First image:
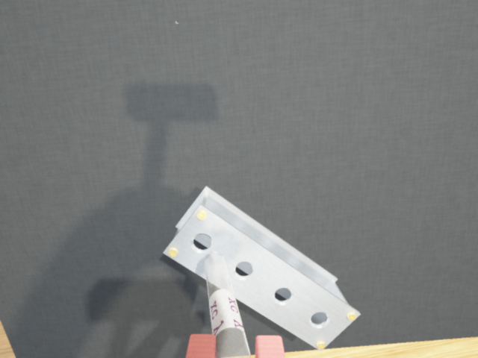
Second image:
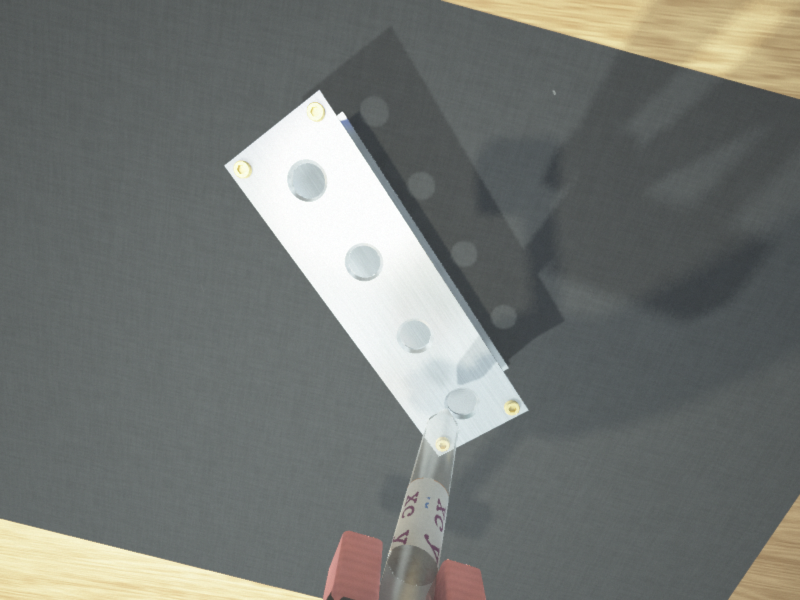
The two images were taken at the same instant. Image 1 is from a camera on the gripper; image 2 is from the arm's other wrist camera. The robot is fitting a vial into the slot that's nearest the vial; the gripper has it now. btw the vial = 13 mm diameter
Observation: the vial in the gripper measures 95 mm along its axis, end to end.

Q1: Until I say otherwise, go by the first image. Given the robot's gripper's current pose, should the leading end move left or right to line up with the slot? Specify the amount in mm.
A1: Left, 8.7 mm
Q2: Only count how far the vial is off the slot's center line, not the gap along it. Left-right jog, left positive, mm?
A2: 8.7 mm
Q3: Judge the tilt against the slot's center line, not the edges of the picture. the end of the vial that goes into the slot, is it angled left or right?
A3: left
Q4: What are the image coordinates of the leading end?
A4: (213, 253)
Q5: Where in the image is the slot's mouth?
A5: (202, 243)
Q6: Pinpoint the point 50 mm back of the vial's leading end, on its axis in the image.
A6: (222, 304)
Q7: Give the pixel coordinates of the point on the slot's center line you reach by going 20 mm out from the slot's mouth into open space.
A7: (198, 259)
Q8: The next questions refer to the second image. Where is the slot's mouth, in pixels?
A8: (462, 403)
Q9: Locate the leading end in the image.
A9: (445, 411)
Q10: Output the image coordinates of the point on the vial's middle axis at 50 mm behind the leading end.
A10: (426, 501)
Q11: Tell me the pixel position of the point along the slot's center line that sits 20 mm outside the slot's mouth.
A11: (466, 430)
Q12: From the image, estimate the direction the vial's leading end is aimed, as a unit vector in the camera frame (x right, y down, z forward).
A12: [0.23, -0.27, 0.94]
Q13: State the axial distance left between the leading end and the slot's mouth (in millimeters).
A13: 12.3 mm
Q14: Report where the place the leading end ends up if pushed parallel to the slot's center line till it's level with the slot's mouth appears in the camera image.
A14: (444, 396)
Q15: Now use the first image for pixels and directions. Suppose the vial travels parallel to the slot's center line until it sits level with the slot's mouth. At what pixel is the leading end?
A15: (214, 243)
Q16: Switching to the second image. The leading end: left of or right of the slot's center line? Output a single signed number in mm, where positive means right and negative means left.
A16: -7.6
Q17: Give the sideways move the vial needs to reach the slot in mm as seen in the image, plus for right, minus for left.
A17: +7.6 mm
